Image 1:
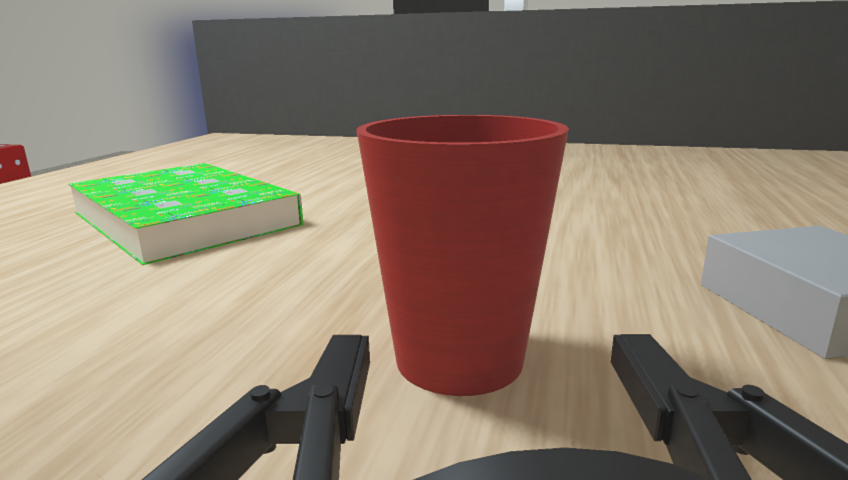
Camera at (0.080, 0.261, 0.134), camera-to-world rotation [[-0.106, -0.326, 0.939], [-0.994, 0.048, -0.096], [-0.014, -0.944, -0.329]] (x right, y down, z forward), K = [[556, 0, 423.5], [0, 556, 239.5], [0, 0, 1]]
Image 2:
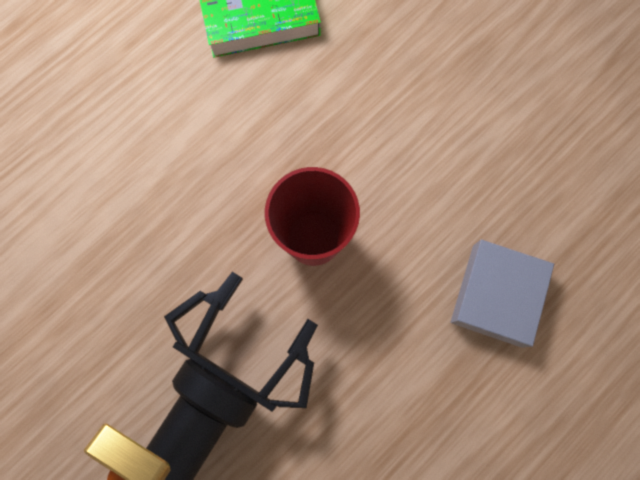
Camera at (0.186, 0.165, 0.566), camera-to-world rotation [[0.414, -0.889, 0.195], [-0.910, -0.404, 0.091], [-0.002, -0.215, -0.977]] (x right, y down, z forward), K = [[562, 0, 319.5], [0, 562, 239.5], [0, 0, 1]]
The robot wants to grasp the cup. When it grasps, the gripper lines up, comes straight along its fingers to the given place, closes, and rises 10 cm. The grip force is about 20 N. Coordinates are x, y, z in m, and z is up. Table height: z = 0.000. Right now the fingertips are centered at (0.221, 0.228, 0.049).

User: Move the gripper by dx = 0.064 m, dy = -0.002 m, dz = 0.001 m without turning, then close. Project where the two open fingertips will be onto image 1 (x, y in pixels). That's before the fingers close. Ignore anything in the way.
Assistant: (373, 264) and (549, 263)

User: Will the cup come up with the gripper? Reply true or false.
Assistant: true

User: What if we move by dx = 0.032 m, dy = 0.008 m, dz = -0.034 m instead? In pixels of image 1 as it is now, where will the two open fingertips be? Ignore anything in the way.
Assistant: (351, 386) and (545, 386)

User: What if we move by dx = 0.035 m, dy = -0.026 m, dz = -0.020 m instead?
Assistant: (442, 343) and (634, 343)

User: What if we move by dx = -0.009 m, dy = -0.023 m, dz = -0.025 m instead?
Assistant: (451, 434) and (691, 434)

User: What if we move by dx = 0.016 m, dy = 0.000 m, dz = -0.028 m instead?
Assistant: (373, 399) and (583, 399)
